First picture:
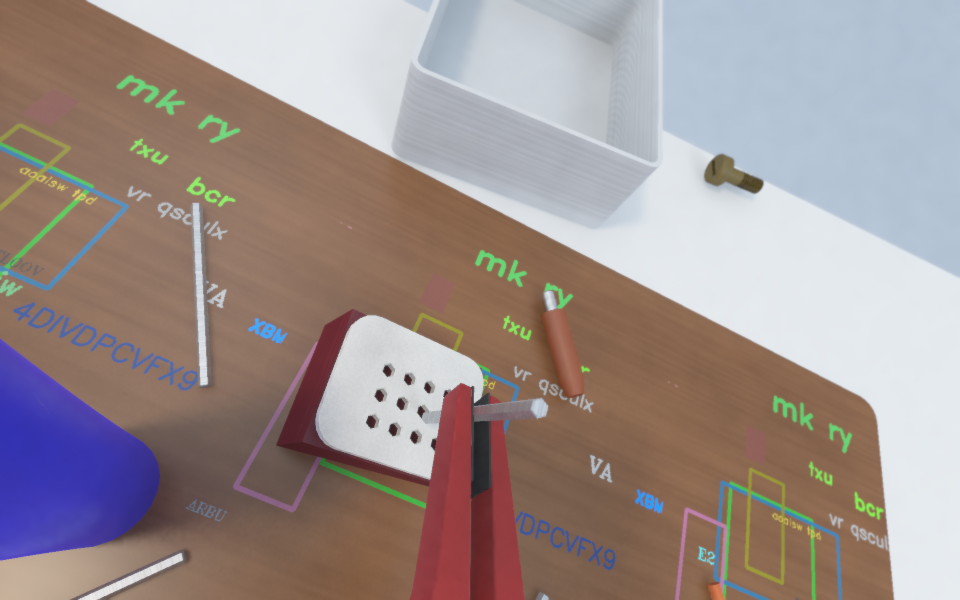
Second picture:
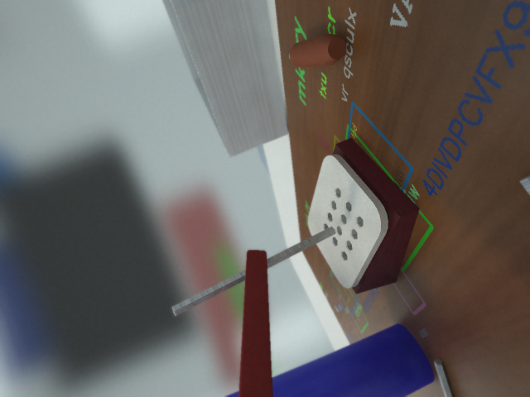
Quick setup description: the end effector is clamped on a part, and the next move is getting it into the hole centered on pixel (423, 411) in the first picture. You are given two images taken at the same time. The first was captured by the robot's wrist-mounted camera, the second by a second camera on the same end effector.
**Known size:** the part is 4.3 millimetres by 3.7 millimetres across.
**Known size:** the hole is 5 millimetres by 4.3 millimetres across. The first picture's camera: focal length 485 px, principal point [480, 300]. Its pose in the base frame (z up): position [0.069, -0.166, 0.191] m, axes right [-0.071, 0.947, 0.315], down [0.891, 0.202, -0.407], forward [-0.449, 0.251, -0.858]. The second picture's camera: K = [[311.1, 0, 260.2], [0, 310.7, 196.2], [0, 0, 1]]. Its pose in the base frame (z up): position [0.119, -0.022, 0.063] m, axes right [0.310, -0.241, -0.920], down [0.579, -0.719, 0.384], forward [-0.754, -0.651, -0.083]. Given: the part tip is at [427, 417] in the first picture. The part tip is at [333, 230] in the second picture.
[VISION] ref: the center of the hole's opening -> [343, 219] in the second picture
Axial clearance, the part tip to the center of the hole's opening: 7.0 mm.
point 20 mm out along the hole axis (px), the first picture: [452, 403]
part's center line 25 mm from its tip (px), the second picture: [286, 254]
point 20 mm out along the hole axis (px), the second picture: [304, 228]
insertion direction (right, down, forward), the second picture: [0.94, -0.19, 0.29]
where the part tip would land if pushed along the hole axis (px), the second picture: [346, 226]
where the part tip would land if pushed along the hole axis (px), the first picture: [417, 419]
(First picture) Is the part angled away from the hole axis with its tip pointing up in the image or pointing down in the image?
up
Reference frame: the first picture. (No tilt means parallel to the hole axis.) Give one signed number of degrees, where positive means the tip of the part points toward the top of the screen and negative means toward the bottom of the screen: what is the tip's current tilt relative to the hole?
2
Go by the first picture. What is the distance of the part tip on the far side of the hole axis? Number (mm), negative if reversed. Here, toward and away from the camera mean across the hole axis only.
-3
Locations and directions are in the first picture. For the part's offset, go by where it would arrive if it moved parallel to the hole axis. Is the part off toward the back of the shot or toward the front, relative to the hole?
Toward the front
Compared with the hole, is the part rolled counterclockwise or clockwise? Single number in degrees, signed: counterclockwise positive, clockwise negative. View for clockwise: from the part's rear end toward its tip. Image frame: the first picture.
0
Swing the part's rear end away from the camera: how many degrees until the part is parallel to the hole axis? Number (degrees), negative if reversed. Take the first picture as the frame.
12
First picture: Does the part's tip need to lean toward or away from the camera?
It needs to lean toward the camera.
